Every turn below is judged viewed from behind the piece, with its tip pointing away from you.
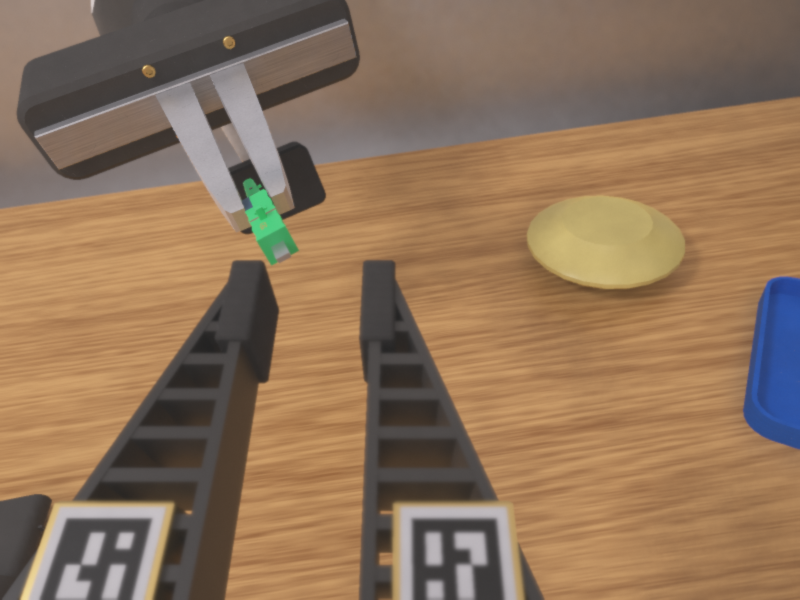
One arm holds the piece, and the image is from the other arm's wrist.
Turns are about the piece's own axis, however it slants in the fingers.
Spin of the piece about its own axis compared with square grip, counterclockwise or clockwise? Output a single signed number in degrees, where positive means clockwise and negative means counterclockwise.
5
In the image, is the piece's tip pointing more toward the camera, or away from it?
toward
